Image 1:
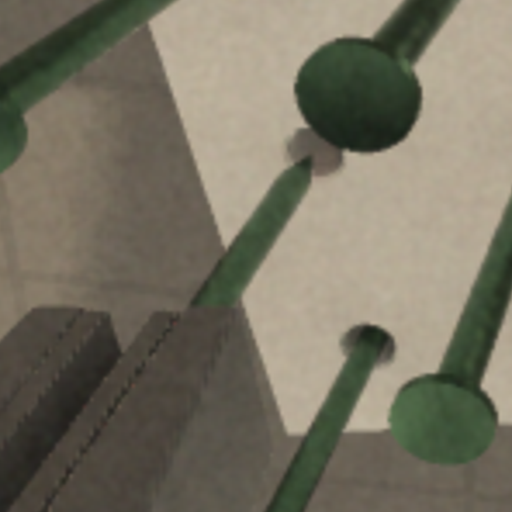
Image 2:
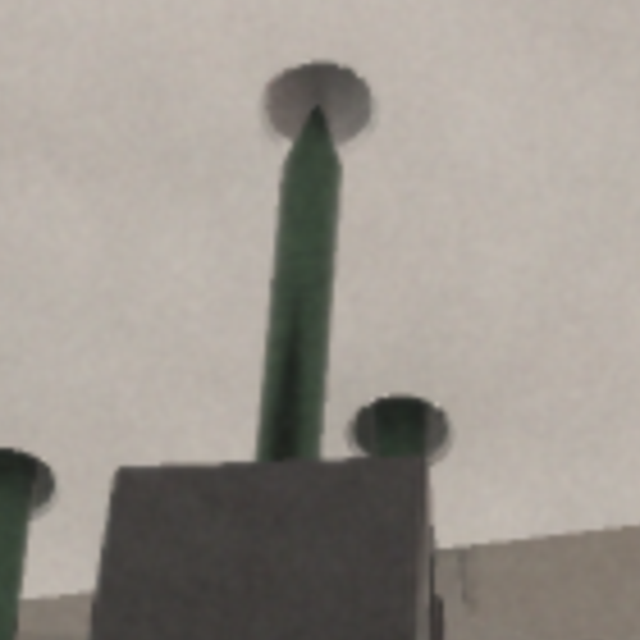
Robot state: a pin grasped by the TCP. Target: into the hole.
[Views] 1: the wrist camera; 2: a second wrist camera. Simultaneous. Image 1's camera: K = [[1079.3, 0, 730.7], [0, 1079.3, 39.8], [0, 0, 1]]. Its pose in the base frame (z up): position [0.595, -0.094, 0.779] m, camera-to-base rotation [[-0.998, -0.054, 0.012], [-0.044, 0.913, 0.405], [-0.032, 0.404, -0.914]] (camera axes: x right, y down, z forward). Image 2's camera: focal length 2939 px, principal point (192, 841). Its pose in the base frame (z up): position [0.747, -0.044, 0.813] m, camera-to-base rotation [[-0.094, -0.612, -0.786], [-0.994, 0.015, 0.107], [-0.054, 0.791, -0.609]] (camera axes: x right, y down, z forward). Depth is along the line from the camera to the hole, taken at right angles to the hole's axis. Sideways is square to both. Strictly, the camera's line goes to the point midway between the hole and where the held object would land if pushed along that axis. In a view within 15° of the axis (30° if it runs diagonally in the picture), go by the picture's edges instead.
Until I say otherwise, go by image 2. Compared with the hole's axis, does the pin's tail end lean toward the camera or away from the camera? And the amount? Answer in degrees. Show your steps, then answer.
Tip at (317, 109)
20 mm back along its center line: (295, 362)
If it were straight, that would be at (306, 353)
The difference has a component of 10.3 px away from the camera
At about 14.12 px/mm, that's 10.3 / 14.12 = 0.7 mm
Its tail end leans asin(0.7 / 20) = 2° that way, so its tip points toward the camera
Answer: Away, 2°

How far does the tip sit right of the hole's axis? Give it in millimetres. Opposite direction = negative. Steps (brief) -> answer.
Tip at (317, 109), hole at (319, 110)
Gap along the axis ≈ 0.2 mm
Pushed straight in, it lands at (317, 107)
Its miss has a component of 2.0 px left
Scale that way ≈ 17.68 px/mm
Offset = 2.0 / 17.68 = 0.1 mm
Answer: -0.1
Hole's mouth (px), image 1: (313, 154)
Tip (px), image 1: (311, 156)
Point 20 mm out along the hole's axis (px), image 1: (228, 265)
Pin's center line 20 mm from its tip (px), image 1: (233, 272)
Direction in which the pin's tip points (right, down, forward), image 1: [0.00, -0.43, 0.90]
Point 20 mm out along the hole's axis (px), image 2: (308, 354)
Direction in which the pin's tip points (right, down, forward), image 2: [0.08, -0.81, 0.58]
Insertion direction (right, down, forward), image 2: [0.05, -0.79, 0.61]
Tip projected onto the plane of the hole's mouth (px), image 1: (311, 155)
